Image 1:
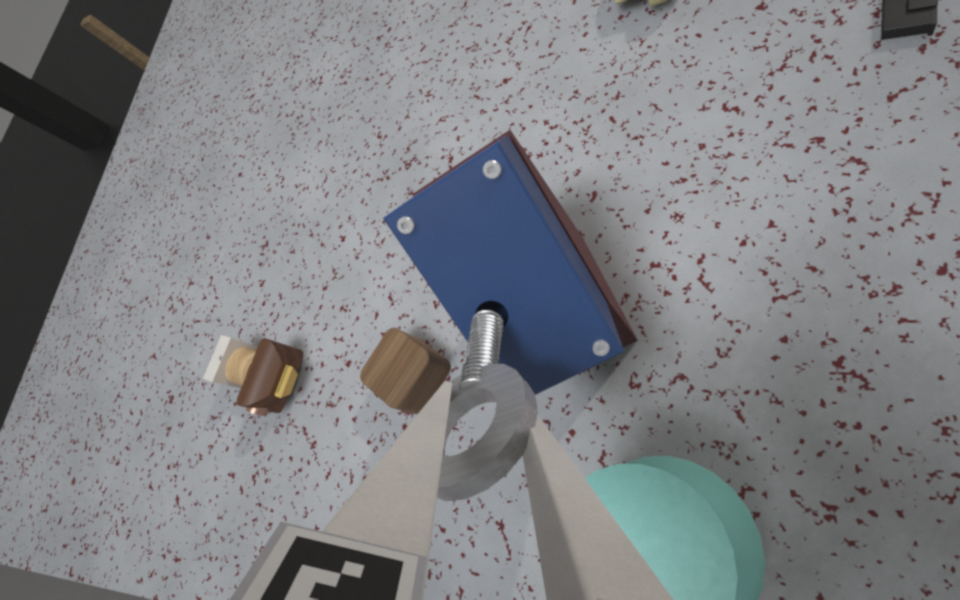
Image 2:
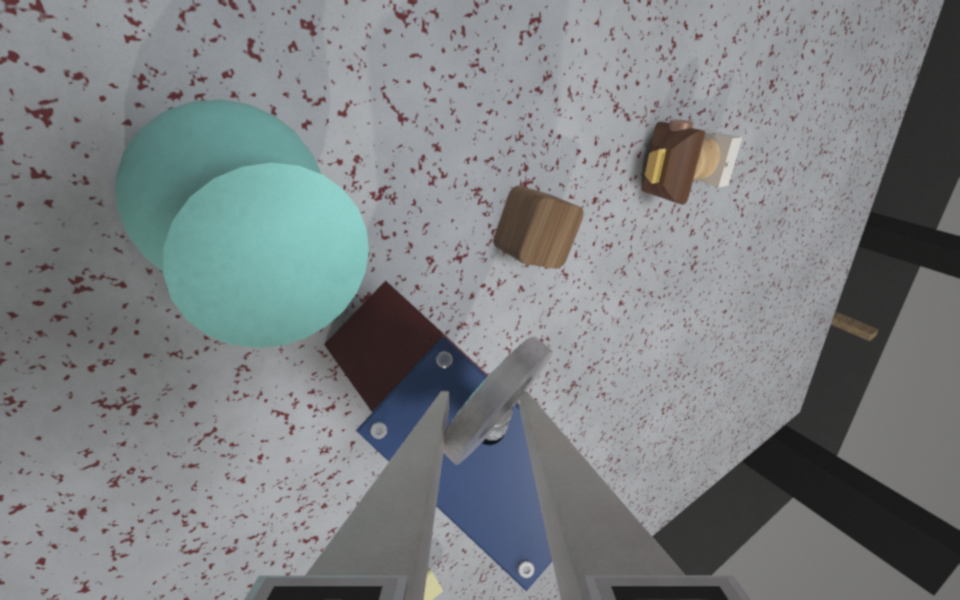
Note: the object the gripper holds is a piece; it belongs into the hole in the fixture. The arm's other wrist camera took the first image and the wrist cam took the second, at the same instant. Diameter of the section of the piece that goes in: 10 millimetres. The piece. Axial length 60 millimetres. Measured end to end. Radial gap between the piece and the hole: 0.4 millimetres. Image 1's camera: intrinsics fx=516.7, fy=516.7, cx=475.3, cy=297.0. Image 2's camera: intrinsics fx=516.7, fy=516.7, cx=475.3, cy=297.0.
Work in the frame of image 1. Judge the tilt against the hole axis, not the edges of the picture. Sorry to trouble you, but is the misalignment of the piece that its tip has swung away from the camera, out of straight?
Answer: No
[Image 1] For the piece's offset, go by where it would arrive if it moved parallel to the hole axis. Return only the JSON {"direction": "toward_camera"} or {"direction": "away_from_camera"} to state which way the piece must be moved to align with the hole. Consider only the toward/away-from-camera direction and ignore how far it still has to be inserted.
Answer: {"direction": "toward_camera"}
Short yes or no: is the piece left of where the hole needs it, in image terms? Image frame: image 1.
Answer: Yes
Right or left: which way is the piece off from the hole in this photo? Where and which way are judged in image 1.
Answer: It's off to the left.
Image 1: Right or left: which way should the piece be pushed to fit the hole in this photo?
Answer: It should be pushed to the right.
